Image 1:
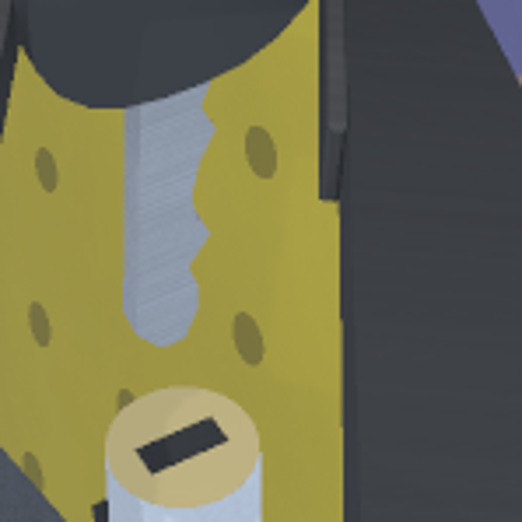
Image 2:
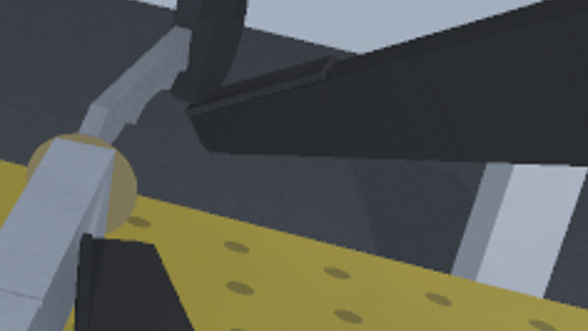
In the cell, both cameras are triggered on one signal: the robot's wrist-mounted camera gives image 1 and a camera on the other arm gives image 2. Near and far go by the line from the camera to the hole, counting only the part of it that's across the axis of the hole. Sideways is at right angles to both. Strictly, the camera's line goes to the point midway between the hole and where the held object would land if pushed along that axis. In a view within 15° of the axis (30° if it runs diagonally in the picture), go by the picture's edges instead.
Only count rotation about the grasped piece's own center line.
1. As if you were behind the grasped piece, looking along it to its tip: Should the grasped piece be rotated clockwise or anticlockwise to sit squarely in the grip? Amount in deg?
31° clockwise
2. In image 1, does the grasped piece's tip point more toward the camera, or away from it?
Away
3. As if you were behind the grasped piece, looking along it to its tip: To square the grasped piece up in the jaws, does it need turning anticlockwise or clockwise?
Clockwise
